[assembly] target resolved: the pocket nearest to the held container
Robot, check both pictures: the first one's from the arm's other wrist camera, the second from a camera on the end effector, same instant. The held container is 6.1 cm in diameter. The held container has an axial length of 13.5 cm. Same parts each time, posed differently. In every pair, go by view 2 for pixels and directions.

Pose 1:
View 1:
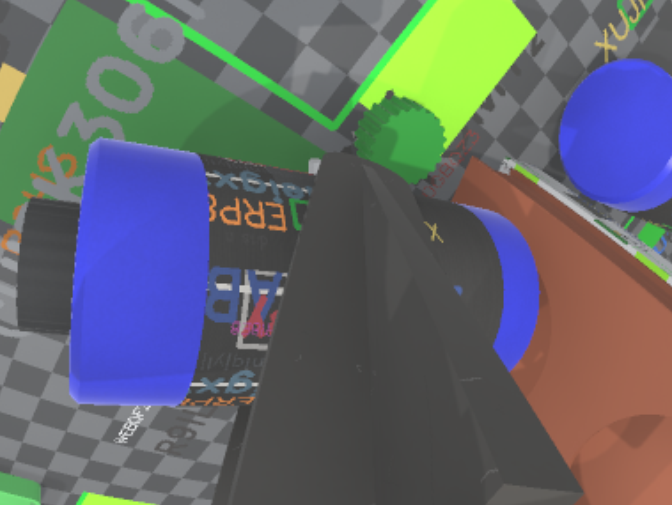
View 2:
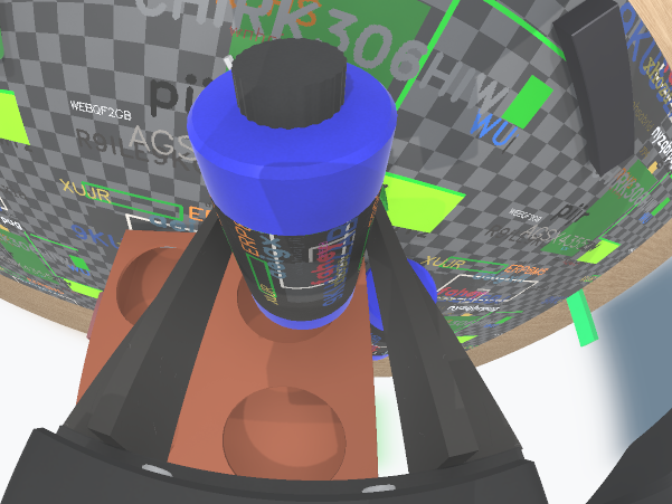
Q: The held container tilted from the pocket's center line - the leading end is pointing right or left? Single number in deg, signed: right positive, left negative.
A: 0
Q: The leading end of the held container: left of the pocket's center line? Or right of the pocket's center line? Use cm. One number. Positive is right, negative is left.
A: 0.93
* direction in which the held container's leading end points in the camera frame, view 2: [-0.01, 0.64, 0.77]
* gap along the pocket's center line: 0.54 cm

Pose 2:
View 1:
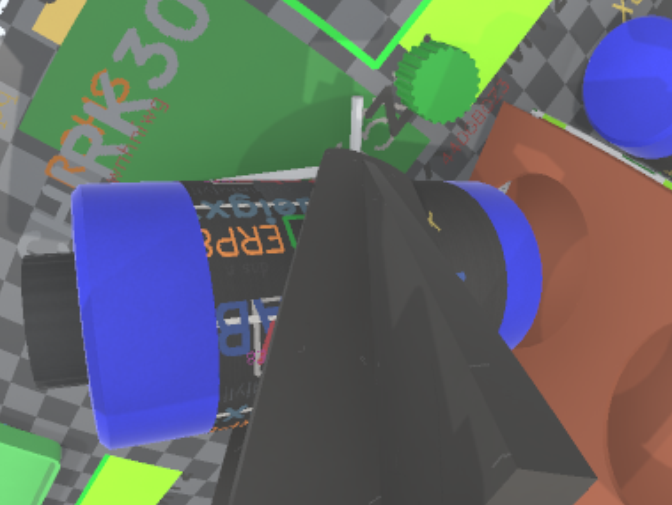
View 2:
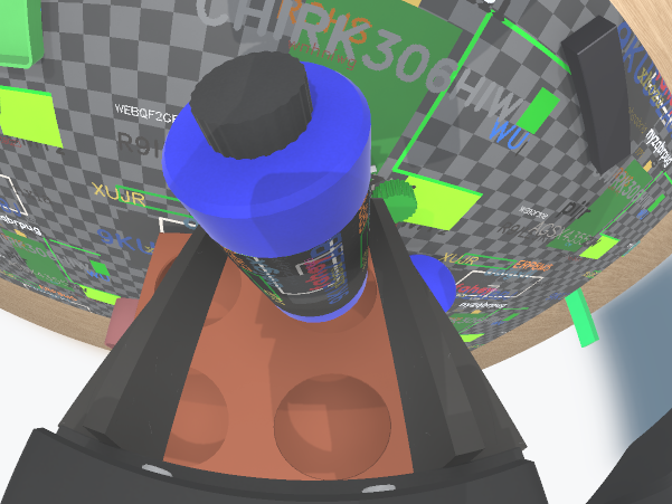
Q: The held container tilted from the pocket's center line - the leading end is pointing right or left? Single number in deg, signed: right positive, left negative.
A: 7
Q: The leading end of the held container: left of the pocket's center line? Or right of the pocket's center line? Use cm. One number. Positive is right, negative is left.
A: -0.77
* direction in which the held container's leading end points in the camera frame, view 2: [0.13, 0.56, 0.82]
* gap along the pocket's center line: 1.61 cm

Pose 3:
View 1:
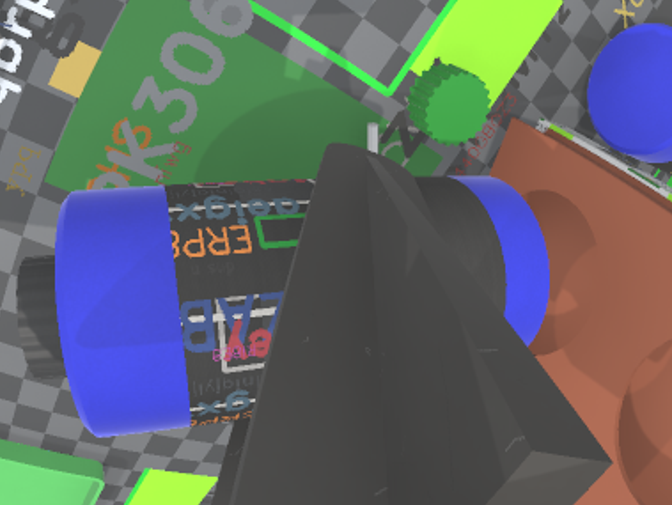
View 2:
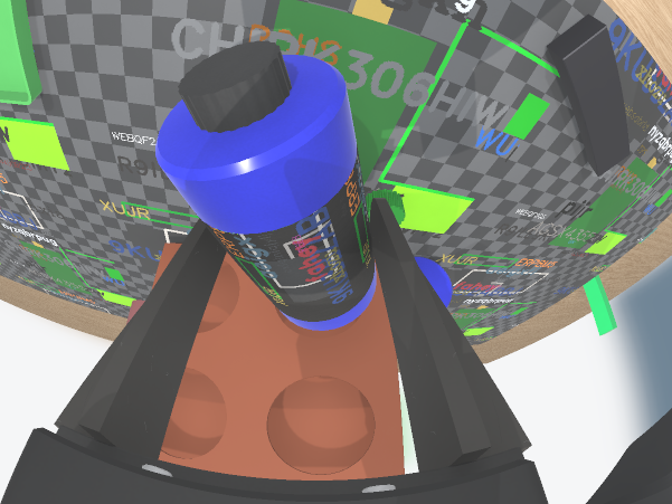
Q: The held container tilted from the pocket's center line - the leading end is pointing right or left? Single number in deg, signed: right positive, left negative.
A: 9
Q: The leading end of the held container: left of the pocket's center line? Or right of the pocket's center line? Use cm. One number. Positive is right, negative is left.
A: 0.37
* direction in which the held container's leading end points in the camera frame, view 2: [0.21, 0.64, 0.74]
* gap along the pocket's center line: 3.02 cm

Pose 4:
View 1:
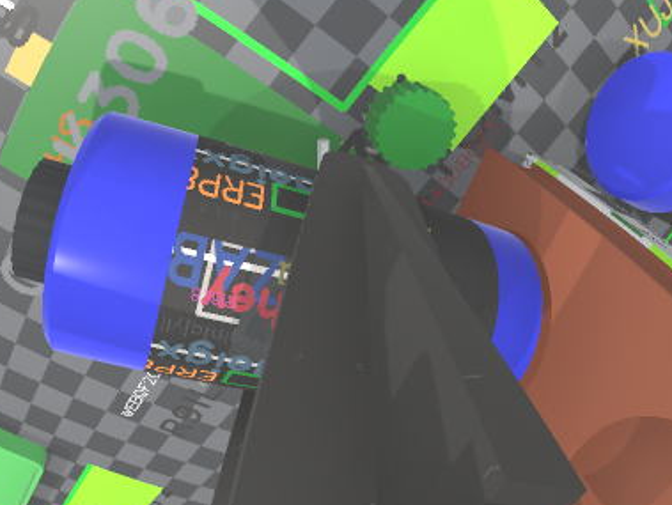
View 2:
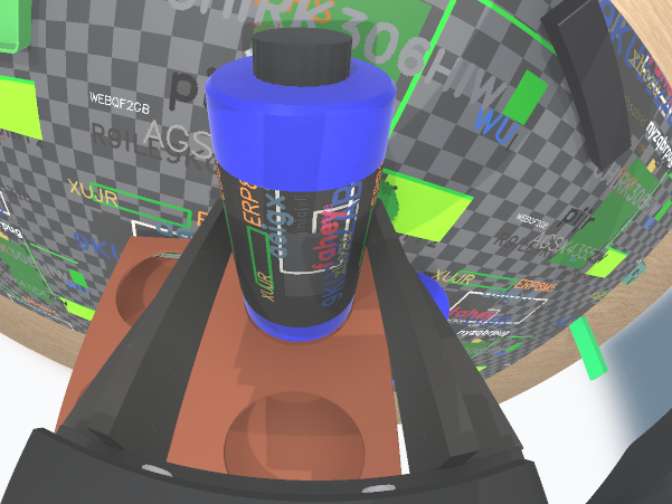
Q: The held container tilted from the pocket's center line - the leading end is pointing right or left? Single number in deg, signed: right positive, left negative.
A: -3
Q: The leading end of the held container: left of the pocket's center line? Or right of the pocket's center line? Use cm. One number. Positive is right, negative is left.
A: 0.00
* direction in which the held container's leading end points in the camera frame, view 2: [-0.04, 0.78, 0.63]
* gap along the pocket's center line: 0.19 cm

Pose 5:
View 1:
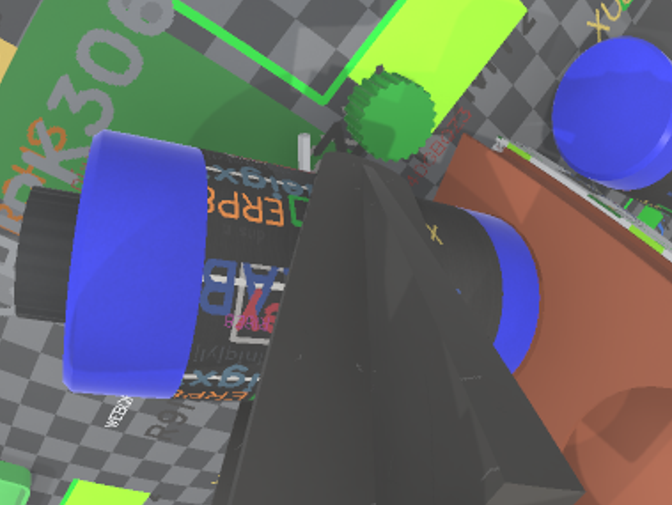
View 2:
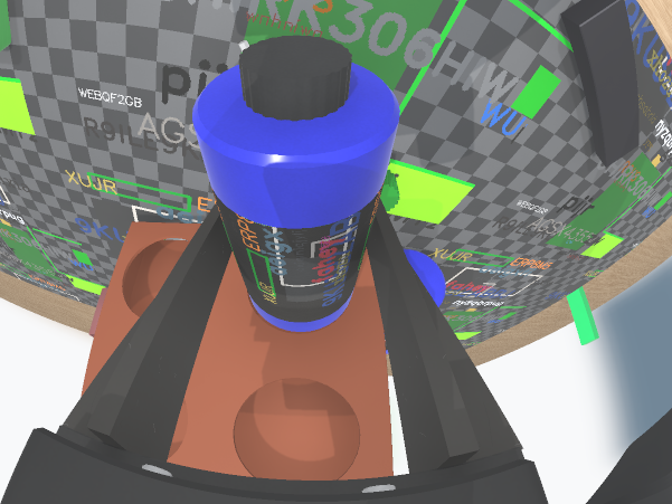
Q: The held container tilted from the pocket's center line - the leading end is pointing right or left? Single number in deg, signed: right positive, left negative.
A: -2
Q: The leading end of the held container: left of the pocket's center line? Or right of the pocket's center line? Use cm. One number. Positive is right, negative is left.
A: 0.06
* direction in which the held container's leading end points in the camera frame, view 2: [-0.03, 0.67, 0.75]
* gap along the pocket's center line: 0.09 cm
